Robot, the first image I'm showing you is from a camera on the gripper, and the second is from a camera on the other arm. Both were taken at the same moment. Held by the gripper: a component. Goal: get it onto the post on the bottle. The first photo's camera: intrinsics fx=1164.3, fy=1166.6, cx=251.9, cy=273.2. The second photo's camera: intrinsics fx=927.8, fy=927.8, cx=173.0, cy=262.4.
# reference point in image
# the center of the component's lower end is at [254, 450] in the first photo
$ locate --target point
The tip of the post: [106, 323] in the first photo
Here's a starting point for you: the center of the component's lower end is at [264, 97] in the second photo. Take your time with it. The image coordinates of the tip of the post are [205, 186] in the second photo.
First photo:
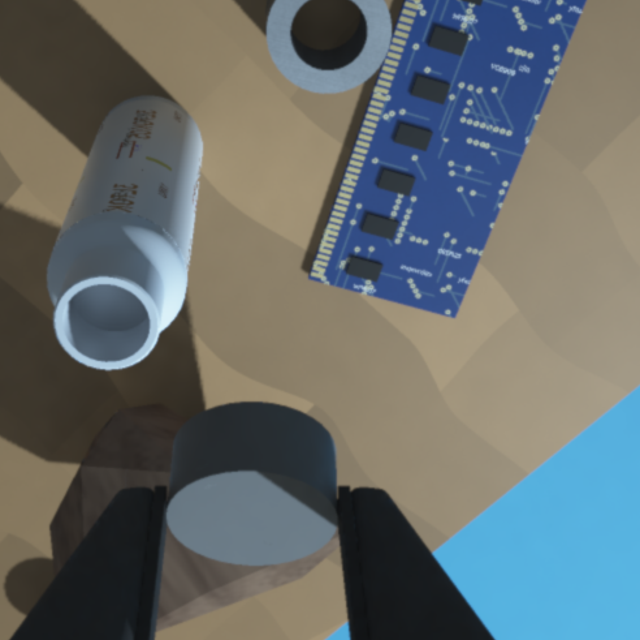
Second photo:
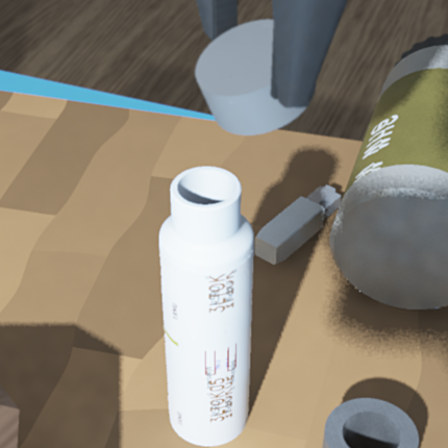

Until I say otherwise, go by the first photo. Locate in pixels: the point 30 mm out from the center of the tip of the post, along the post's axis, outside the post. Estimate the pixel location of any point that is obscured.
[86, 403]
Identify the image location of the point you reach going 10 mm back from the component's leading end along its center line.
[252, 503]
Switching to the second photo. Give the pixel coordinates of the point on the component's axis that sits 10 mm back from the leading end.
[251, 66]
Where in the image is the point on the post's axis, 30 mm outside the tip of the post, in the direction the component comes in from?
[204, 101]
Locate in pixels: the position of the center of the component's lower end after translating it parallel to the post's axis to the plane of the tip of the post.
[258, 241]
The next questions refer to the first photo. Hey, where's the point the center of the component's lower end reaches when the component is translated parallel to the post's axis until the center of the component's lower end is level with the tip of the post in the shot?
[254, 317]
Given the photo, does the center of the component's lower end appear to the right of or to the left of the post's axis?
Right
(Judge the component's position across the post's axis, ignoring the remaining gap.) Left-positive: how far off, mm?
-28.7 mm
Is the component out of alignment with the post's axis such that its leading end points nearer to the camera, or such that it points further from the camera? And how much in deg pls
20.7° nearer
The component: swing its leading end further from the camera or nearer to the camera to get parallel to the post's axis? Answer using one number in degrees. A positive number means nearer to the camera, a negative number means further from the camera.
-20.7
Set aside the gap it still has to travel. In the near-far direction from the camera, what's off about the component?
It's too near the camera.
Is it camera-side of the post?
Yes.
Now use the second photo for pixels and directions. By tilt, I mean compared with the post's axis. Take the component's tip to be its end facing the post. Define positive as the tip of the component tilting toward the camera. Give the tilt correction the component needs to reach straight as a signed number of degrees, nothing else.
8.6
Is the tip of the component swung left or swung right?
It's swung right.
